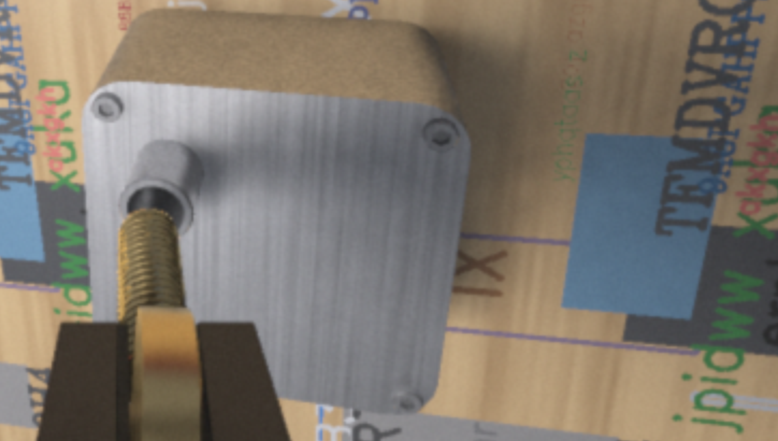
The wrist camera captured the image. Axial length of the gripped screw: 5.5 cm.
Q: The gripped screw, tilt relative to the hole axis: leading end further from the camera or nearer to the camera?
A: Further

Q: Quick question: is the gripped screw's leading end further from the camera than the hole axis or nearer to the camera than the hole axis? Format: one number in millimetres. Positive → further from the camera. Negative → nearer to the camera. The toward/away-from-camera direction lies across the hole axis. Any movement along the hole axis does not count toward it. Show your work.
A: Leading end at (148,233), hole at (155,211)
Gap along the axis ≈ 12.9 mm
Pushed straight in, it lands at (162,189)
Its miss has a component of 23.1 px nearer to the camera
Scale that way ≈ 4.64 px/mm
Offset = 23.1 / 4.64 = 5.0 mm
So: -5.0

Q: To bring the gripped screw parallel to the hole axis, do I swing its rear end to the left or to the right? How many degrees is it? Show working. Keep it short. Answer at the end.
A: Leading end at (148,233)
30 mm back along its center line: (155,371)
If it were straight, that would be at (103,375)
The difference has a component of 48.6 px to the right
At about 7.85 px/mm, that's 48.6 / 7.85 = 6.2 mm
Its rear end leans asin(6.2 / 30) = 12° that way, so its leading end points to the left
So: Left, 12°
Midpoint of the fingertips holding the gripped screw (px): (155,383)
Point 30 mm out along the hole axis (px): (117,331)
